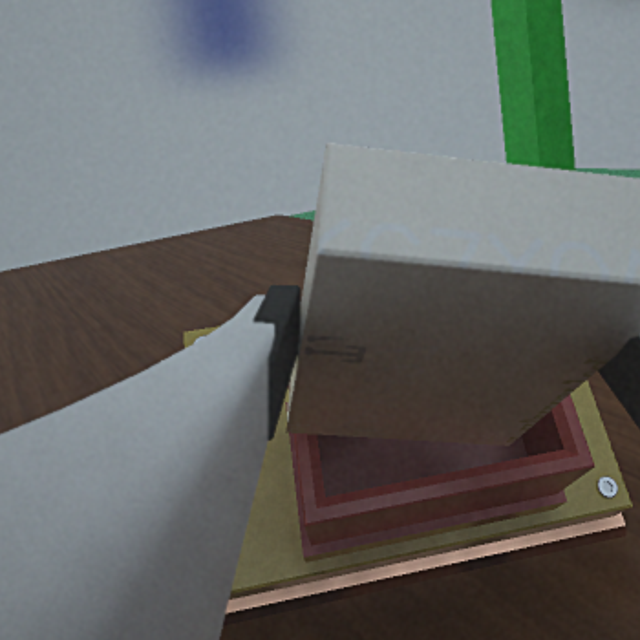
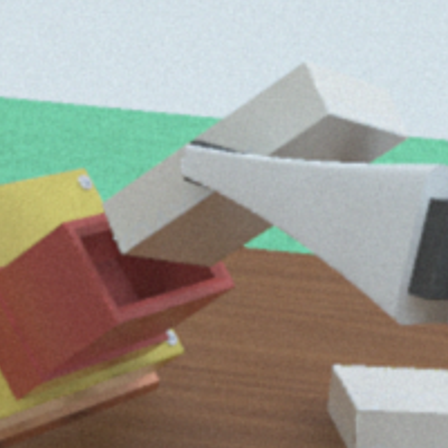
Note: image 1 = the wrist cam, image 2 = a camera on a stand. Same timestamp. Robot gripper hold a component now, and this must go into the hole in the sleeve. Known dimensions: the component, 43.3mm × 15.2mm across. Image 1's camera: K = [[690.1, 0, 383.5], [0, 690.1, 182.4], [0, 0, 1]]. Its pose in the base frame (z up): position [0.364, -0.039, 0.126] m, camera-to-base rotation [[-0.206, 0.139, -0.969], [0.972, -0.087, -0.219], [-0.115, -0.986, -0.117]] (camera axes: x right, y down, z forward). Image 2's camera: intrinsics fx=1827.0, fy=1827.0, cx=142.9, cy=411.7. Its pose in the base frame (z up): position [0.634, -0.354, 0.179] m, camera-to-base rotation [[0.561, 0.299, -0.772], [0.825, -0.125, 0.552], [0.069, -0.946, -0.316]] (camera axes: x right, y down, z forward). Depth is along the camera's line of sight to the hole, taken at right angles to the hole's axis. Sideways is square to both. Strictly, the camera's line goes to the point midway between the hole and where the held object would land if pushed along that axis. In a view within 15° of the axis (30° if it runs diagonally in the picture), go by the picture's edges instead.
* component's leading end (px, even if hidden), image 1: (399, 400)
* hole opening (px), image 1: (436, 415)
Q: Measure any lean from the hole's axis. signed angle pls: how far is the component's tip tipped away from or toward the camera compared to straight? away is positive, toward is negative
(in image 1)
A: -3.5°
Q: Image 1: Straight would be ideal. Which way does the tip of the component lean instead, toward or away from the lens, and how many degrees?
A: Toward the lens, 3.5°
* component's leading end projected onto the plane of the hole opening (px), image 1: (396, 414)
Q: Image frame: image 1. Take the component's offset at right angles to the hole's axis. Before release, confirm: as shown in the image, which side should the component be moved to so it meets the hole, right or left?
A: Right
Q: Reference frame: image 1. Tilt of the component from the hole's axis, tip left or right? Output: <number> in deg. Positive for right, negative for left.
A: -5.9
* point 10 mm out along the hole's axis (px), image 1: (442, 401)
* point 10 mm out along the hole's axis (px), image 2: (178, 237)
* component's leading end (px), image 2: (157, 237)
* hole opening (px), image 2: (153, 255)
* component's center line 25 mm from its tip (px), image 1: (426, 353)
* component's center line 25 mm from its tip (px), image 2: (226, 190)
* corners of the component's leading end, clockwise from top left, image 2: (102, 206), (190, 222), (209, 265), (121, 253)
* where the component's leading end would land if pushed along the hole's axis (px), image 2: (133, 253)
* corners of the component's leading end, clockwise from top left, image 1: (294, 357), (499, 372), (505, 444), (288, 430)
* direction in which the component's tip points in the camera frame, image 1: [-0.16, 0.57, 0.80]
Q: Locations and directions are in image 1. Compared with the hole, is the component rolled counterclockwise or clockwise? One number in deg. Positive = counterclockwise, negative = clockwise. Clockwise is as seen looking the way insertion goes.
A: -12.0
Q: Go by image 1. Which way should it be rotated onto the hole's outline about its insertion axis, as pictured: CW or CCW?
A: CCW
